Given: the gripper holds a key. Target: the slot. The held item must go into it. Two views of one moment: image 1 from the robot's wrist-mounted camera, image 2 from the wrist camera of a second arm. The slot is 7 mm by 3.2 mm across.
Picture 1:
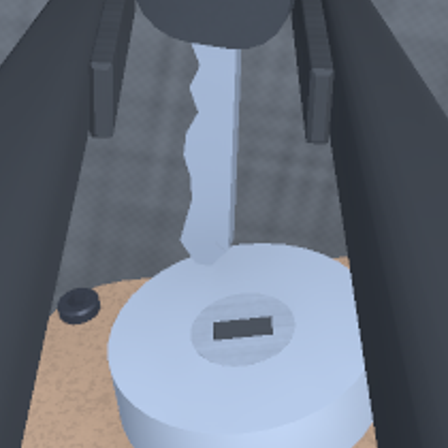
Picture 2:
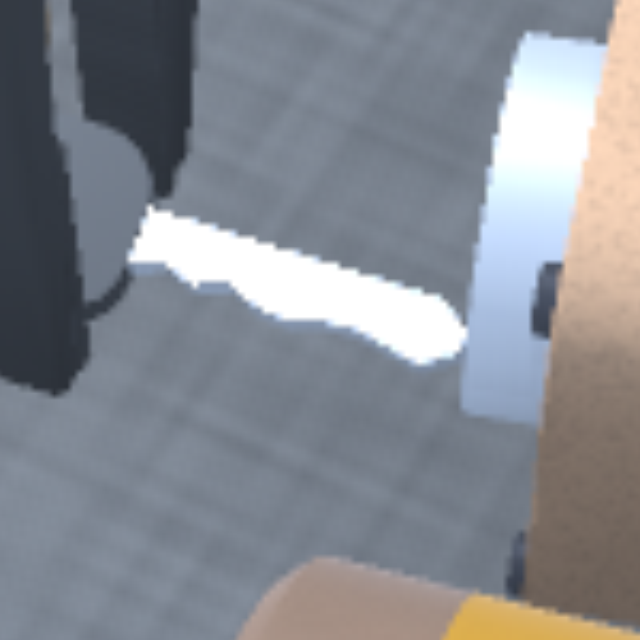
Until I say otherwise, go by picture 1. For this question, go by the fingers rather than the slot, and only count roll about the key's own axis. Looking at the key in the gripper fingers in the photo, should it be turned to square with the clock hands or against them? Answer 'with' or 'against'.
against

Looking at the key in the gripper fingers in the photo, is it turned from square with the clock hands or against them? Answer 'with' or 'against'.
with

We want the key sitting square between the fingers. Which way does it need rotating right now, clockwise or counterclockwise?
It needs rotating counterclockwise, by 15.7°.

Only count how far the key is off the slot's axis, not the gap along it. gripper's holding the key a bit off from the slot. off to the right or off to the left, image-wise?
to the left

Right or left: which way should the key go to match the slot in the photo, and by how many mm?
Right, 3.0 mm

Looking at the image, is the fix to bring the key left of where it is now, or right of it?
The fix is to bring it right.

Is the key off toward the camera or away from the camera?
away from the camera

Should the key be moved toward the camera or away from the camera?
toward the camera

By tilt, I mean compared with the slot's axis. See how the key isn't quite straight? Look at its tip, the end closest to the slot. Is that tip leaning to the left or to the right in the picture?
Left

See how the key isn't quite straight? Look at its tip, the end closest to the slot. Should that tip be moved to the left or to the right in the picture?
Right

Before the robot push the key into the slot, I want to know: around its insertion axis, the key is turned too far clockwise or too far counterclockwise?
Too far clockwise

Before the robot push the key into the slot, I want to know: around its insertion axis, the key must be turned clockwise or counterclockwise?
Counterclockwise

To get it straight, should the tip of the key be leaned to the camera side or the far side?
Lean it 1.5° to the camera side.
